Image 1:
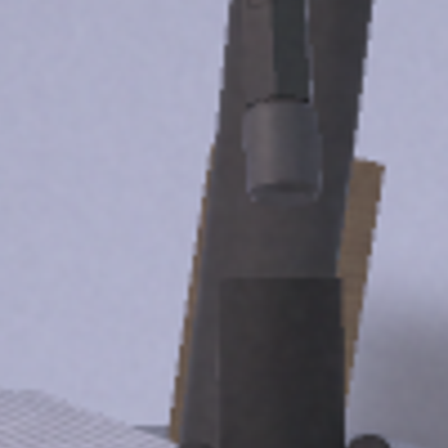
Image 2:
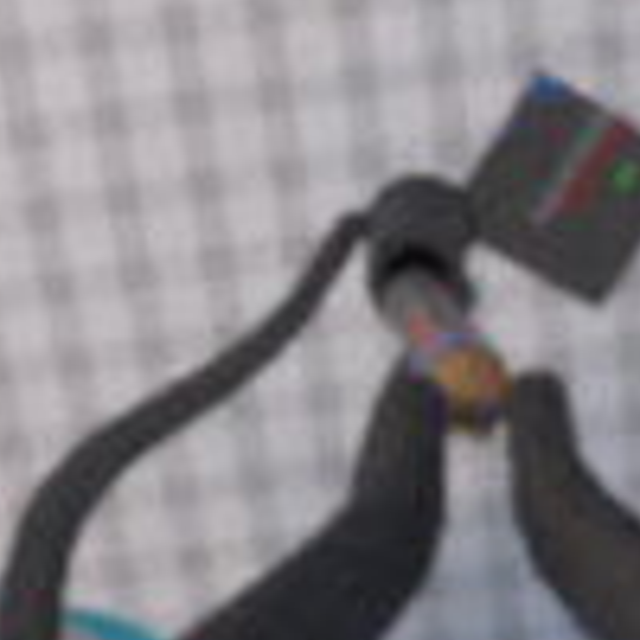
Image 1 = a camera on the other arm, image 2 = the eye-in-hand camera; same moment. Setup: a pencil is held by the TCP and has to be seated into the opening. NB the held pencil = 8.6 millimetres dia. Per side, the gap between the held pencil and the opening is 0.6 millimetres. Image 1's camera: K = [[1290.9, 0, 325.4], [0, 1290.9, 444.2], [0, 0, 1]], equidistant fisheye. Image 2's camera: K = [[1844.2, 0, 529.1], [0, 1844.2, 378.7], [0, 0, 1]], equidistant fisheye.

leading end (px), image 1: (285, 200)
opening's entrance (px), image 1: (278, 278)
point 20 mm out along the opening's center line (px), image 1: (276, 106)
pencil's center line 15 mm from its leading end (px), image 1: (278, 77)
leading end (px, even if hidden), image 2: (415, 304)
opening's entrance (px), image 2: (415, 277)
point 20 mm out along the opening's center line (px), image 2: (412, 314)
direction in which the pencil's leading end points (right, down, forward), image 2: [-0.11, -0.12, 0.99]
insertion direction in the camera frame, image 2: [-0.04, -0.29, 0.95]
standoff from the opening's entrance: 9 mm
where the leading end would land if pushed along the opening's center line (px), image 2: (416, 287)
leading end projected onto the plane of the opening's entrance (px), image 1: (286, 278)
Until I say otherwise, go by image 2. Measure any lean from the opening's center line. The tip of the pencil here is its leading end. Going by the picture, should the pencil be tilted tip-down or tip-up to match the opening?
tip-up
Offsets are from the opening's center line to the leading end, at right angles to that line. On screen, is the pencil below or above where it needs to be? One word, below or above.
below
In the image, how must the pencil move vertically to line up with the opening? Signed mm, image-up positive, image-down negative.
+2 mm
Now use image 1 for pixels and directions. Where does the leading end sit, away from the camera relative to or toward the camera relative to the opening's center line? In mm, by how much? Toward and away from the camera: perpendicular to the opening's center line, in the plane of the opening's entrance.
1 mm toward
